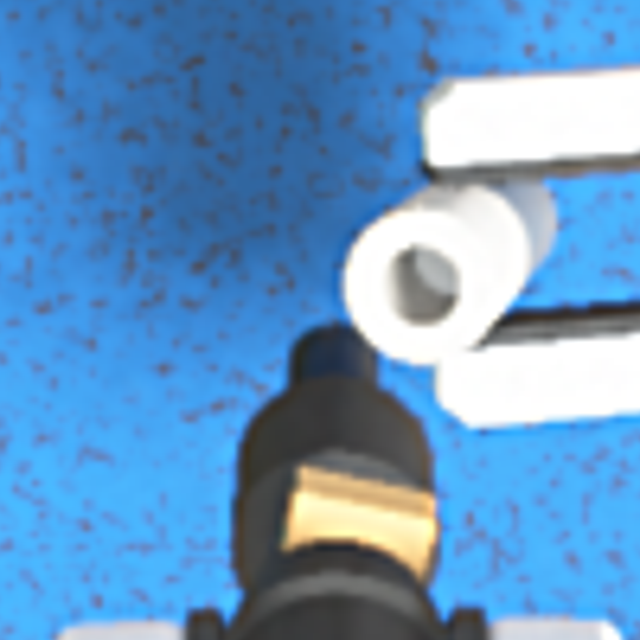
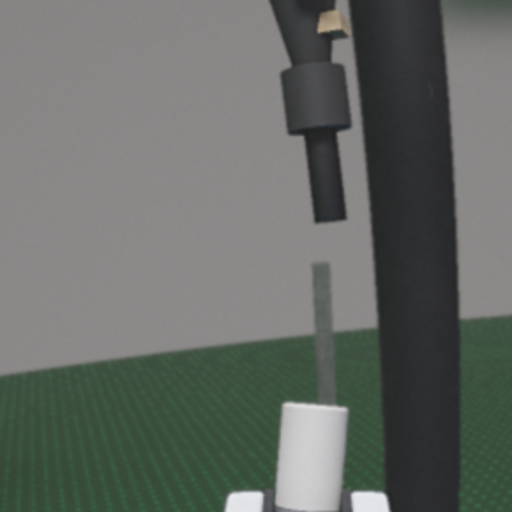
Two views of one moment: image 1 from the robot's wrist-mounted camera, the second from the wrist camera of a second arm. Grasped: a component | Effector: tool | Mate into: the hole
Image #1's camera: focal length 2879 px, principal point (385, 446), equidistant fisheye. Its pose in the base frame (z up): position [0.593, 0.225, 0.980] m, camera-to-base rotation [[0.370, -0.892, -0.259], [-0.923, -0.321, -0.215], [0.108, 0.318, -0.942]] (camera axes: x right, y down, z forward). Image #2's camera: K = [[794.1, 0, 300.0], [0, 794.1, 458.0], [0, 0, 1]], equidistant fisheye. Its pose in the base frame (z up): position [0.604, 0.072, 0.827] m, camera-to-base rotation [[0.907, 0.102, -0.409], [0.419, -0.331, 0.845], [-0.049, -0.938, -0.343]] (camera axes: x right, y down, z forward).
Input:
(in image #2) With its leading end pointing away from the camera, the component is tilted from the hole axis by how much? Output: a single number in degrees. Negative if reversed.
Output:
11.1
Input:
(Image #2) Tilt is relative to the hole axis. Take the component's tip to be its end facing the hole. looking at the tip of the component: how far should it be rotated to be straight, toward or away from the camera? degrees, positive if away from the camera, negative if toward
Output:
-11.1°
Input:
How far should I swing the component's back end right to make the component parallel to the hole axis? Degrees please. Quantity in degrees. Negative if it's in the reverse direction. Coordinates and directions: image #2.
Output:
11.1
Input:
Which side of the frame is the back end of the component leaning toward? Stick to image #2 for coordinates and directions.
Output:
Left
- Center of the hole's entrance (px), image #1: (418, 286)
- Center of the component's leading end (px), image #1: (333, 364)
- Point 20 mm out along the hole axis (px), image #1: (364, 335)
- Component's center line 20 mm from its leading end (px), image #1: (334, 503)
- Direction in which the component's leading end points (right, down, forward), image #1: [-0.02, -0.39, 0.92]
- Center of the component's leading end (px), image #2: (330, 222)
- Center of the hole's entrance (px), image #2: (315, 405)
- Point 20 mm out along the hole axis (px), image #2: (325, 283)
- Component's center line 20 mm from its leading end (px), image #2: (316, 103)
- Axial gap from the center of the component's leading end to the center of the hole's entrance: 30 mm
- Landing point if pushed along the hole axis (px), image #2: (316, 405)
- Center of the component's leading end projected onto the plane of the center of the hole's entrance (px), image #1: (419, 285)
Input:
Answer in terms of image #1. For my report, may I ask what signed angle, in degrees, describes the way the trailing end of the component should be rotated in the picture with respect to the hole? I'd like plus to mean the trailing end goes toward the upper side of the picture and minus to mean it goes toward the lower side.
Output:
+10.8°
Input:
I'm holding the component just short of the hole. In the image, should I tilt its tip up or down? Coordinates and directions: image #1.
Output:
Down
